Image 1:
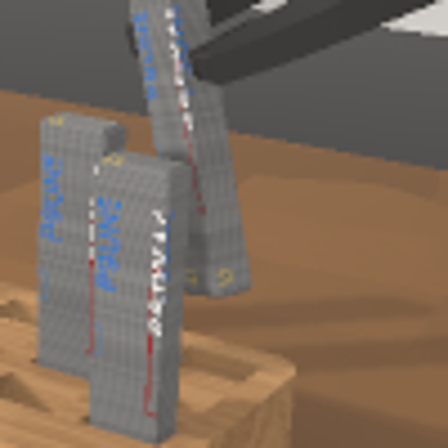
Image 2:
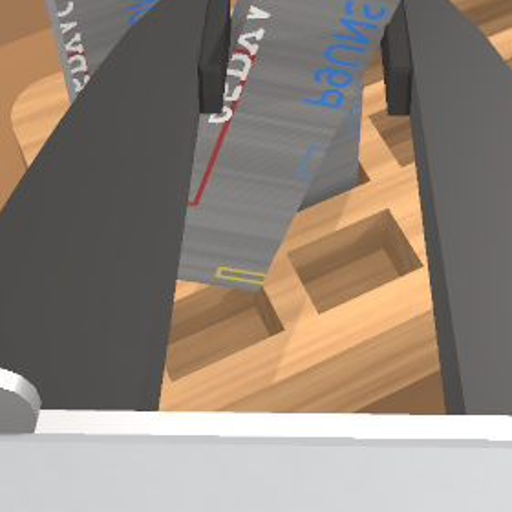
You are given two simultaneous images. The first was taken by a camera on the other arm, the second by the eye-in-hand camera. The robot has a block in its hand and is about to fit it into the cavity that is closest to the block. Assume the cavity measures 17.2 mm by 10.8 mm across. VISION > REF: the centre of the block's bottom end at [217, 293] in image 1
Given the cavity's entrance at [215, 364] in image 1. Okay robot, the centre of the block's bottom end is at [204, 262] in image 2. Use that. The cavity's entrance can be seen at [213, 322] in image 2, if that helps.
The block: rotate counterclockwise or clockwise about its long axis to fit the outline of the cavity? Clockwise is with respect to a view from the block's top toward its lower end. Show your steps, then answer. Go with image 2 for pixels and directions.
Across its lower end, its midline runs from [159, 254] to [249, 269]
Matched to the cavity, that would run from [162, 273] to [245, 250]
So it's rolled about 27° clockwise
So: counterclockwise
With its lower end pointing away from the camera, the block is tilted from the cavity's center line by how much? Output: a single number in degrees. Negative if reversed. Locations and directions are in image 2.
-2
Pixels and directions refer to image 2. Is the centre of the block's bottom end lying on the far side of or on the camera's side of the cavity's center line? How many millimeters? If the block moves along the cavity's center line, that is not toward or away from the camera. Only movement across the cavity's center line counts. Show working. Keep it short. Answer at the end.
Image 2: lower end at [204, 262], cavity at [213, 322]
Image 1: lower end at [217, 293], cavity at [215, 364]
Let g be the gap along the axis, d the offset away from image 2's camera, and s the offset to the right in image 2
s ≈ -0.2 mm
In image 2 it looks 7.8 mm out along the axis: 0.44 g + 0.9 d = 7.8
In image 1 it looks 14.0 mm out along the axis: 0.91 g - 0.29 d + 0.28 s = 14.0
Solving: g = 15.8 mm, d = 1.0 mm
So: 1.0 mm to the far side
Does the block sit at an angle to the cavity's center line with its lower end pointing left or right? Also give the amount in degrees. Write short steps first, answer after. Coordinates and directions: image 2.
Lower end at [204, 262]
30 mm back along its center line: [264, 120]
If it were straight, that would be at [189, 132]
The difference has a component of 75.9 px right
At about 8.8 px/mm, that's 75.9 / 8.8 = 8.6 mm
Its top leans asin(8.6 / 30) = 17° that way, so its lower end points left
So: 17° left
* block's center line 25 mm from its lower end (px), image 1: [195, 166]
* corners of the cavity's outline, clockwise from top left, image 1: [165, 362], [191, 345], [264, 365], [240, 383]
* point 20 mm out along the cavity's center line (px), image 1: [221, 271]
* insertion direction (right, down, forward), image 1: [-0.07, 0.90, 0.43]
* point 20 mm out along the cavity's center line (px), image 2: [205, 252]
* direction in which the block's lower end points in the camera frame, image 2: [-0.28, 0.70, 0.66]
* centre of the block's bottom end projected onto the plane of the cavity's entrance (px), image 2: [211, 316]
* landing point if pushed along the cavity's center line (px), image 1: [212, 365]
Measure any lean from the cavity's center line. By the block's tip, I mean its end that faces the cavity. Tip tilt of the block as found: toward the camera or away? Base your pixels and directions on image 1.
As found, the tip is tilted 10° toward the camera.
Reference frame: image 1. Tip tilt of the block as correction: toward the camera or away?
As correction, the tip should be tilted 10° away from the camera.
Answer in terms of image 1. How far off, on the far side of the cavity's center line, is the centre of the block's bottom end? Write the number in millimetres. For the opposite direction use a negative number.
-0.9
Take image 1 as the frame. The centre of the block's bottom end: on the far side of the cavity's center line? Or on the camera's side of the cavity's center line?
camera's side
